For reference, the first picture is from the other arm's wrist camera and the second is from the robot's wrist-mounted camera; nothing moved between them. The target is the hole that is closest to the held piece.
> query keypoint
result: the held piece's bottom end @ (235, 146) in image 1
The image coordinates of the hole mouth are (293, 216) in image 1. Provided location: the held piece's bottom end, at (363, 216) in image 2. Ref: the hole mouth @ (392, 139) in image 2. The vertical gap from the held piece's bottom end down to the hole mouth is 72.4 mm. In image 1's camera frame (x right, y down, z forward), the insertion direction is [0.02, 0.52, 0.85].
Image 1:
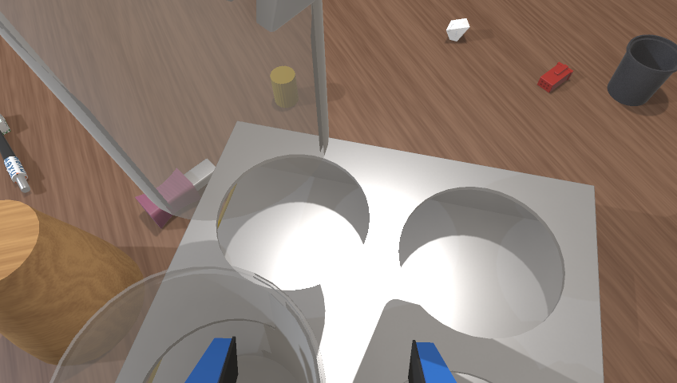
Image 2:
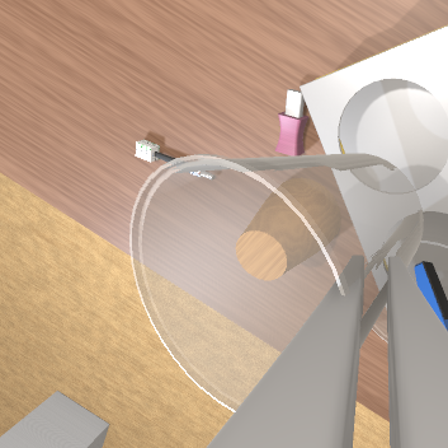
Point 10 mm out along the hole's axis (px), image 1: (290, 205)
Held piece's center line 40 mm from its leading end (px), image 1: (181, 14)
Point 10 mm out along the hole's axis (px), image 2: (389, 143)
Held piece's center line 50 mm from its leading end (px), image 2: (292, 259)
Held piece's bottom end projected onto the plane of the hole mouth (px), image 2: (395, 169)
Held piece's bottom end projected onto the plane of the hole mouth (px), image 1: (272, 249)
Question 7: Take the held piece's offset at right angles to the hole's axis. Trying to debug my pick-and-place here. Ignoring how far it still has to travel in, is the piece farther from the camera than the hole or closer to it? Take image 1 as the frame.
Closer
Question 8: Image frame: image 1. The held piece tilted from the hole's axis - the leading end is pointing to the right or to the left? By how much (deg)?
Right, 3°
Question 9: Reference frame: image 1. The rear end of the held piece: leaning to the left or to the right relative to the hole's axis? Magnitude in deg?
Left, 3°
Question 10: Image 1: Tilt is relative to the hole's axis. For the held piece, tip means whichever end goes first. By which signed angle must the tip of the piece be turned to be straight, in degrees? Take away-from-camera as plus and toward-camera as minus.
+12°
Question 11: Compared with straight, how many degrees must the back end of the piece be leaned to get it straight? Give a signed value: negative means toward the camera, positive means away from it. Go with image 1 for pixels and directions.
-12°
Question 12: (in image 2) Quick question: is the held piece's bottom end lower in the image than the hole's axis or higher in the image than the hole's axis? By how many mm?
Lower, 17.8 mm
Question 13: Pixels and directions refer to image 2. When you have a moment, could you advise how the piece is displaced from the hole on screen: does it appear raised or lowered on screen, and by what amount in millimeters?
Lowered, 17.8 mm
